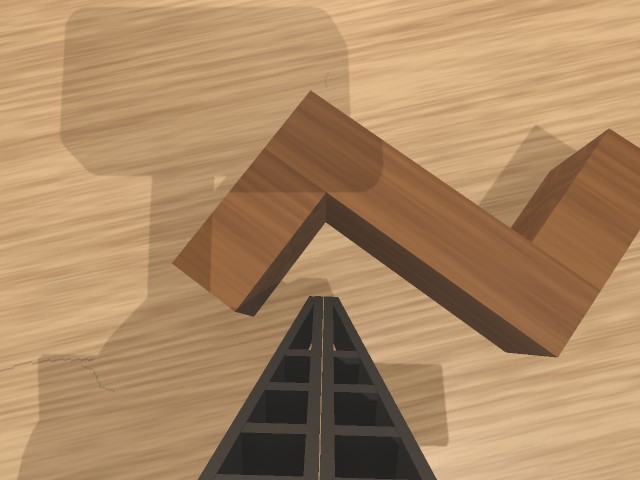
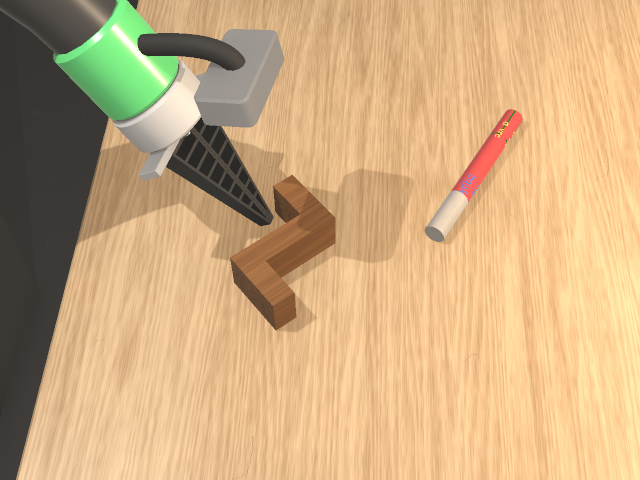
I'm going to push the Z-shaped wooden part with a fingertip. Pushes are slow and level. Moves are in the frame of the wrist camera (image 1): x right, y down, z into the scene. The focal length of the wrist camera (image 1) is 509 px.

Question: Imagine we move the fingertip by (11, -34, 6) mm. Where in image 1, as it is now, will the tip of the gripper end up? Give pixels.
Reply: (362, 182)

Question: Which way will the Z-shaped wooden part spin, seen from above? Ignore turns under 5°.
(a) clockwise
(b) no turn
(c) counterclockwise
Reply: a
